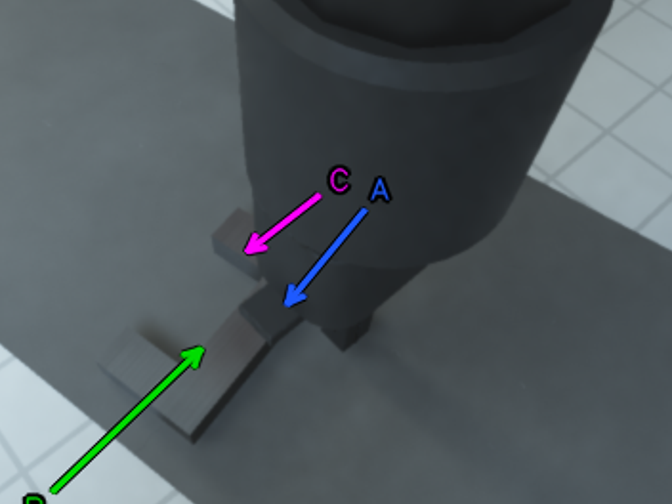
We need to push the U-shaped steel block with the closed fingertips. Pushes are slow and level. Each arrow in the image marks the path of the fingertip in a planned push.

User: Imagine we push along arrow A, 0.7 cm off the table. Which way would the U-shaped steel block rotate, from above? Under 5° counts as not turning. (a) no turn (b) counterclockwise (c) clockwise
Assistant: c
